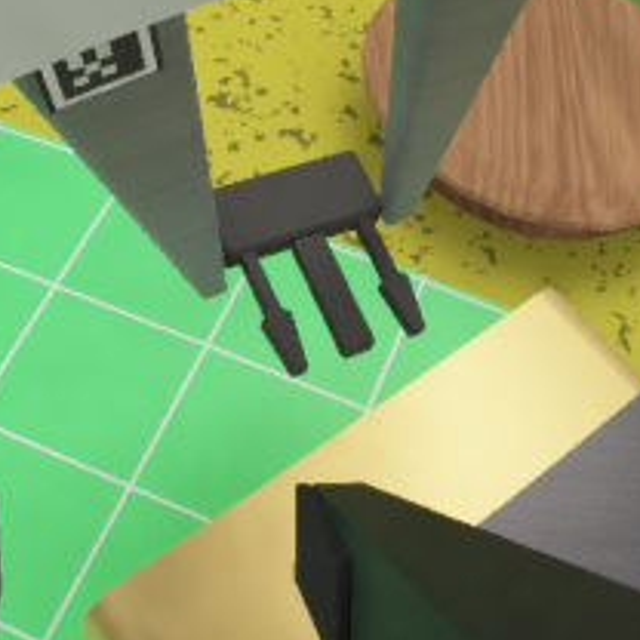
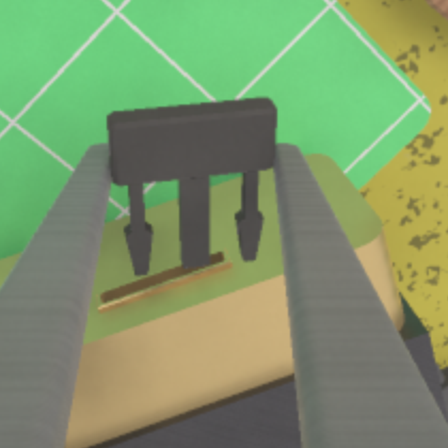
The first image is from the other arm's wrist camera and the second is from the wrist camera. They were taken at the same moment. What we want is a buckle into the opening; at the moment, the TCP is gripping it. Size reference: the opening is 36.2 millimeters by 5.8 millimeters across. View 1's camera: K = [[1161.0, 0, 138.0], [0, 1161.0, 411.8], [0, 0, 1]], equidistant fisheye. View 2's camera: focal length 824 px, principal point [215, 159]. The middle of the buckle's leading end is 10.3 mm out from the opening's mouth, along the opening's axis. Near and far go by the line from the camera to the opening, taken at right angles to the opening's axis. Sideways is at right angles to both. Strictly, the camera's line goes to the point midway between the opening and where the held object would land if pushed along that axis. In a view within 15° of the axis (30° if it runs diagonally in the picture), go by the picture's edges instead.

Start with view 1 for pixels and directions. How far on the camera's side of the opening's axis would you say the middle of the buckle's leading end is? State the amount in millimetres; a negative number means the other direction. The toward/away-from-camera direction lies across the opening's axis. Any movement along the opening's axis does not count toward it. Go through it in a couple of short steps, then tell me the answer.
View 1: leading end at [359, 351], opening at [345, 447]
View 2: leading end at [195, 262], opening at [162, 277]
Let g be the gap along the axis, d the offset away from view 1's camera, and s the offset to the right in view 1
s ≈ 15.9 mm
In view 1 it looks 12.8 mm out along the axis: 0.96 g - 0.28 d + 0.01 s = 12.8
In view 2 it looks 0.4 mm out along the axis: 0.86 g + 0.45 d - 0.26 s = 0.4
Solving: g = 10.3 mm, d = -9.7 mm
Answer: 9.7
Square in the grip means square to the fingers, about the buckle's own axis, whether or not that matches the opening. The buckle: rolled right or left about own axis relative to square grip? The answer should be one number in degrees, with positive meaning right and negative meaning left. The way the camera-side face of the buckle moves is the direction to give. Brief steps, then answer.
Across its leading end, its midline runs from [292, 374] to [424, 329]
Square in the fingers, that would run from [290, 380] to [426, 324]
So it's rolled about 11° right
Answer: 11
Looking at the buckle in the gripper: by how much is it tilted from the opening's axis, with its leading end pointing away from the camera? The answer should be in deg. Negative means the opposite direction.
3
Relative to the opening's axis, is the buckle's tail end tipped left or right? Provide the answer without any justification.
right
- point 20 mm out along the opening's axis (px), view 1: [287, 382]
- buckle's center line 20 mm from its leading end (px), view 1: [320, 270]
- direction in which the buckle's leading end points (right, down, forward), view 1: [0.35, 0.88, -0.31]
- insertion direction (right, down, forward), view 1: [0.58, 0.70, -0.41]
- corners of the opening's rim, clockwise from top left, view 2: [100, 293], [222, 250], [226, 260], [101, 304]
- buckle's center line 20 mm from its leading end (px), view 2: [194, 199]
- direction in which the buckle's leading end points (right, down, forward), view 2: [0.00, 0.84, 0.54]
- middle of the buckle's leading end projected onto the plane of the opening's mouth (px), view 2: [206, 294]
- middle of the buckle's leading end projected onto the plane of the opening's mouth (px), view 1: [392, 386]
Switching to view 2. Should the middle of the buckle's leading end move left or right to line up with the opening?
left
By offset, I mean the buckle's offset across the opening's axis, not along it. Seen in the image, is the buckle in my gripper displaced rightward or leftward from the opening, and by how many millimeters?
Rightward, 9.4 mm
